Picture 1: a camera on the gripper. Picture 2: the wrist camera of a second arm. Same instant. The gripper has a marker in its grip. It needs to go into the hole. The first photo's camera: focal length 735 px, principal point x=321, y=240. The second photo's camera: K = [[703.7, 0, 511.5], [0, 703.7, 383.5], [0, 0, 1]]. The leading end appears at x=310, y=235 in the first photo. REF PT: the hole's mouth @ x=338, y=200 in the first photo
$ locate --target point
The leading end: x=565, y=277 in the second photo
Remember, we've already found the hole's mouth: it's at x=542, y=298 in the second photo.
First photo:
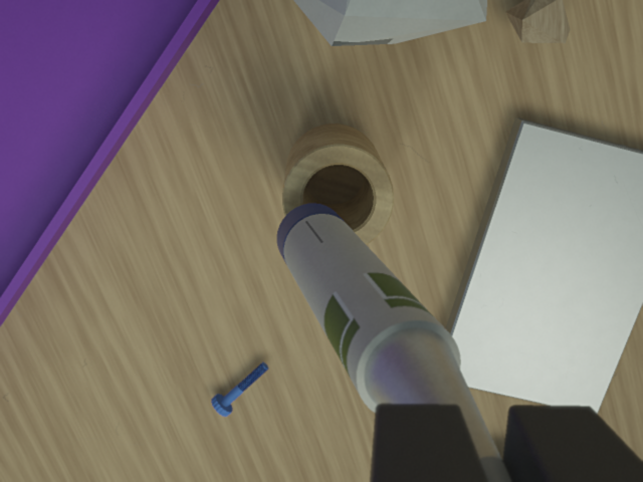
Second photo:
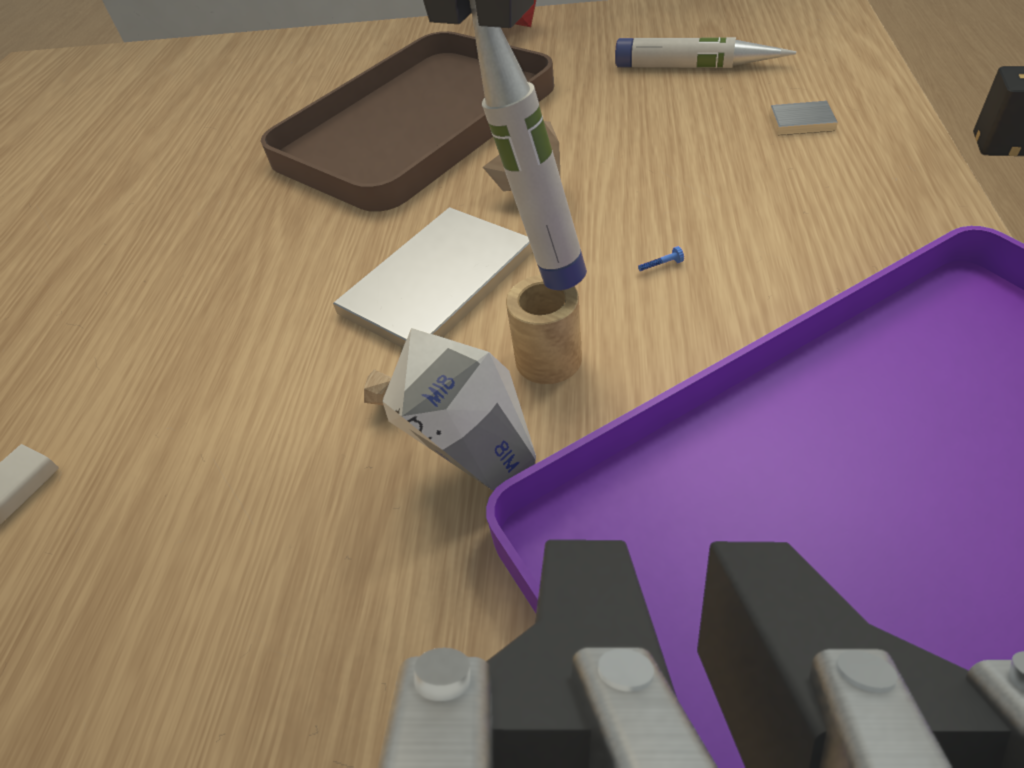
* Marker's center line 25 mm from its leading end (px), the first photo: x=336, y=271
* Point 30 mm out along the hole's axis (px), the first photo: x=344, y=237
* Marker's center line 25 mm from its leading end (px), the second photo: x=547, y=219
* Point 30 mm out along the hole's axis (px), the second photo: x=534, y=231
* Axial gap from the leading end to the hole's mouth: 5 mm
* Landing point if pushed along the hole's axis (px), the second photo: x=566, y=288
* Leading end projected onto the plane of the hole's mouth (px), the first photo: x=309, y=229
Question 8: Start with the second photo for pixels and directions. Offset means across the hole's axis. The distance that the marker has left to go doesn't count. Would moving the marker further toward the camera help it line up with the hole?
Yes
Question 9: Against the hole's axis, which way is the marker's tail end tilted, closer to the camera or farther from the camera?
Farther
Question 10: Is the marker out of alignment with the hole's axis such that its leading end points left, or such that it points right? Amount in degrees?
11° right
